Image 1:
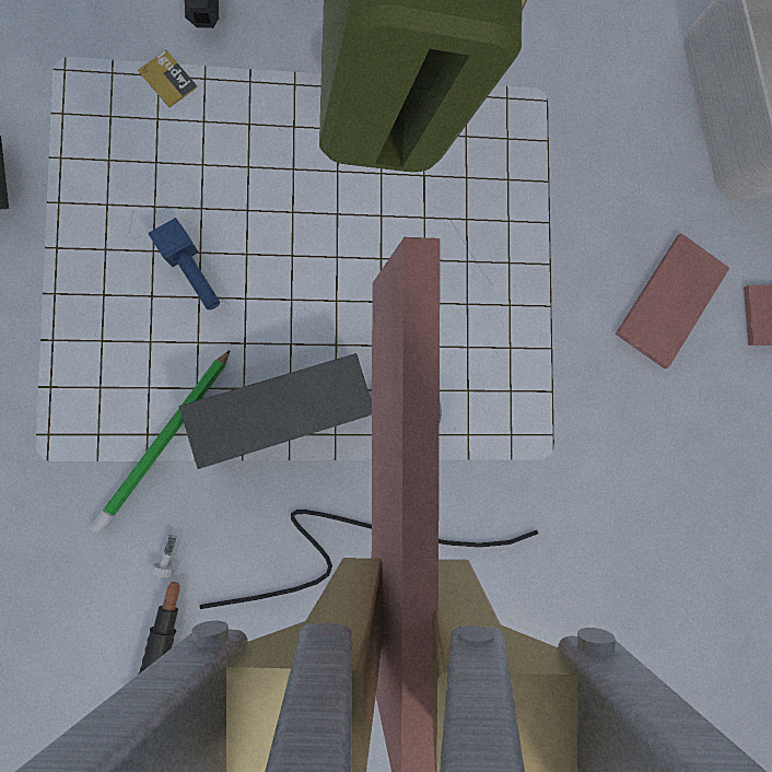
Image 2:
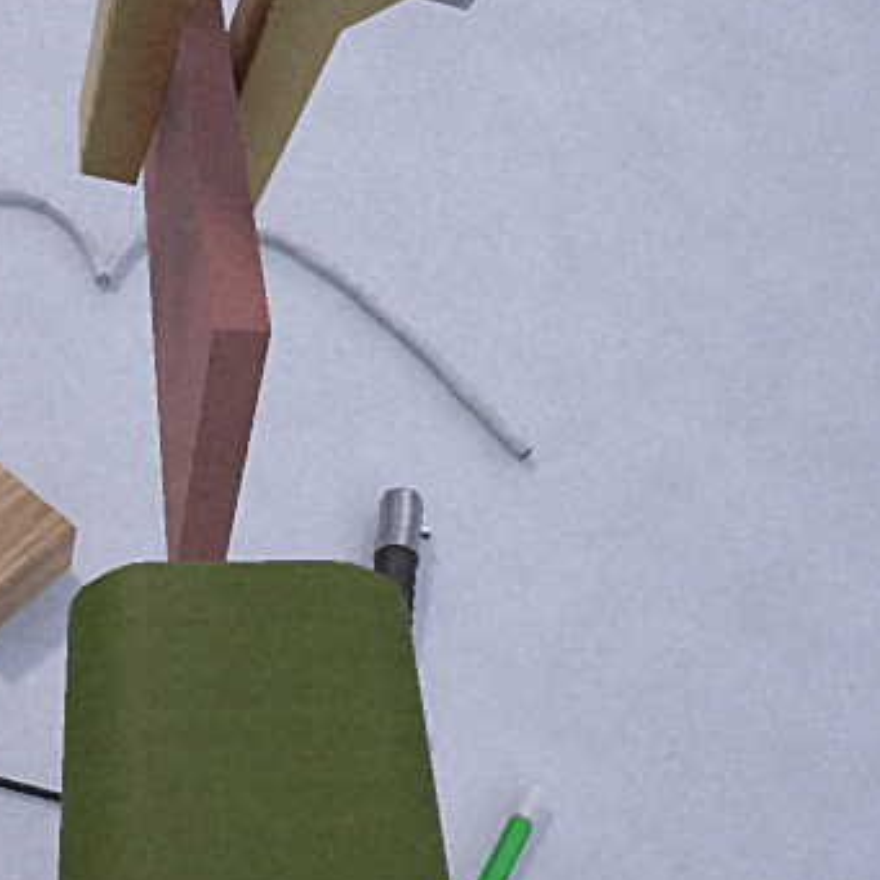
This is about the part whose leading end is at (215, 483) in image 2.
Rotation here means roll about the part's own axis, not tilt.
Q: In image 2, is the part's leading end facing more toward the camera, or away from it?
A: Toward

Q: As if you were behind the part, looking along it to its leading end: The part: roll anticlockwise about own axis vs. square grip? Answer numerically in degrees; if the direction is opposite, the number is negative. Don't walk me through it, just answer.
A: -10

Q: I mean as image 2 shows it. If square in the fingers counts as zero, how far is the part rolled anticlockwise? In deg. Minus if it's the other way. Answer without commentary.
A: 10

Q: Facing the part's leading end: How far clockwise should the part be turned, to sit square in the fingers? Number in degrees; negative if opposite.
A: 10

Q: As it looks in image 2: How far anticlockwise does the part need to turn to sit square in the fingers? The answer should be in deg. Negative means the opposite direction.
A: -10
